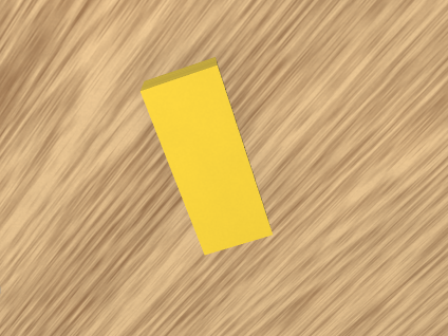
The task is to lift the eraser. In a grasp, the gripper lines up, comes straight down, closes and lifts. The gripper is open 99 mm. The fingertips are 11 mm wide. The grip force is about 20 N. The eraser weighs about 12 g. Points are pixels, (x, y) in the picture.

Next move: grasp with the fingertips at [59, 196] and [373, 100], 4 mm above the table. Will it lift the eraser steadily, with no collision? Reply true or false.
true
